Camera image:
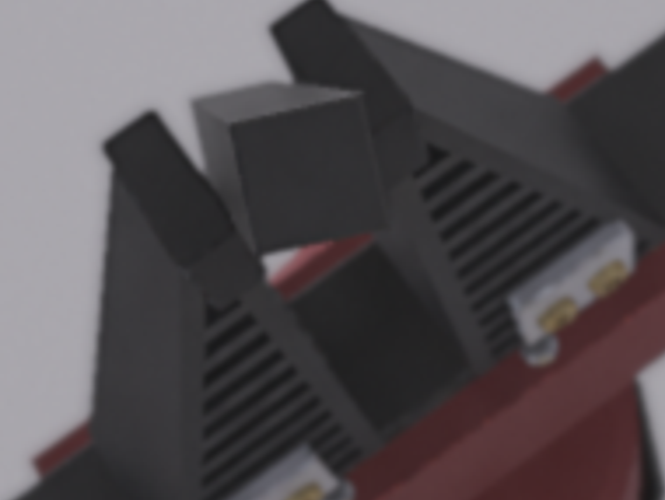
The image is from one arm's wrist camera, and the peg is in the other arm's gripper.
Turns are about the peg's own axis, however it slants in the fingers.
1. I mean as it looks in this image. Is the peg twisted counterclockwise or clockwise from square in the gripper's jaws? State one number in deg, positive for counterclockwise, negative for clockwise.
-23
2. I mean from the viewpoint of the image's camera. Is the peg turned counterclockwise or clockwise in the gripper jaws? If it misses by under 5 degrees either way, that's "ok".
Clockwise
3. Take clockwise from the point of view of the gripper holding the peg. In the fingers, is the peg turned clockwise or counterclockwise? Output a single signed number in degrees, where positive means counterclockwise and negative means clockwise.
23
